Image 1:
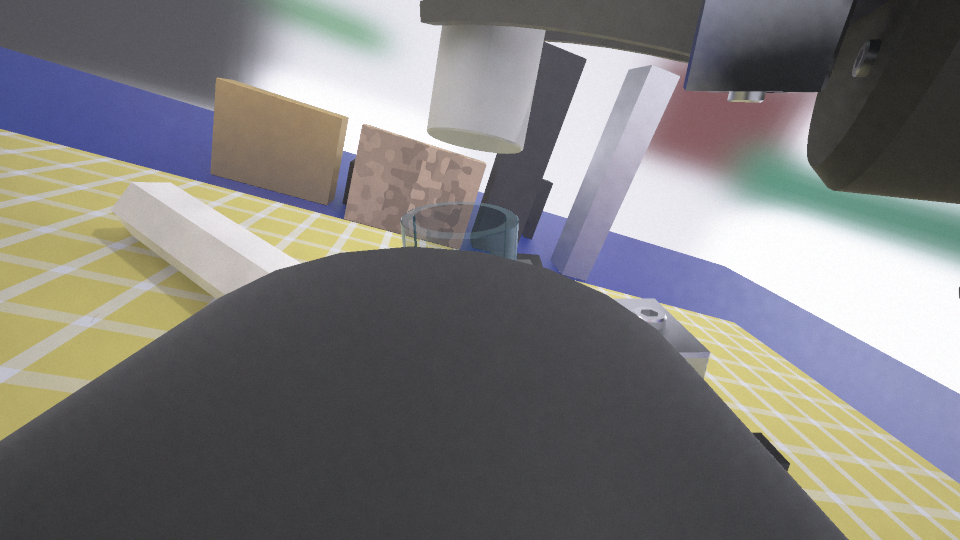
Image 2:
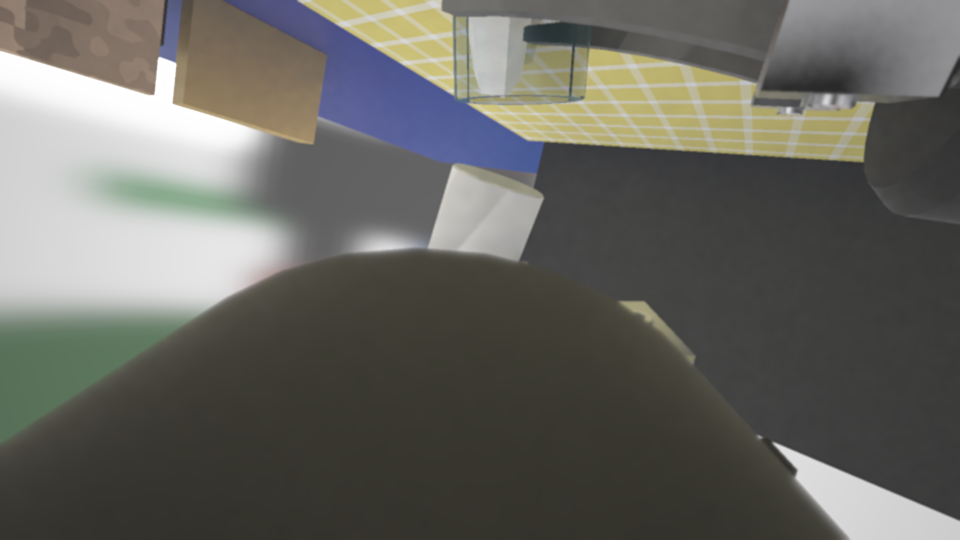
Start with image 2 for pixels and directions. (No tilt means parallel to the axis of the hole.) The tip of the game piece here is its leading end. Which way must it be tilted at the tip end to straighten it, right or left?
left
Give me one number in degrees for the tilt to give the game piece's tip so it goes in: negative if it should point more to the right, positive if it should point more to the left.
+19°
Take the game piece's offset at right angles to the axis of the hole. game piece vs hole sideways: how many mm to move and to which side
4.9 mm, right
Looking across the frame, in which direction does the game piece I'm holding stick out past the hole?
To the left.
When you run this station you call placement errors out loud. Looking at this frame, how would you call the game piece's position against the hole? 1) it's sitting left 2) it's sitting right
1
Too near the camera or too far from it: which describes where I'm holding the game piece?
Too near the camera.
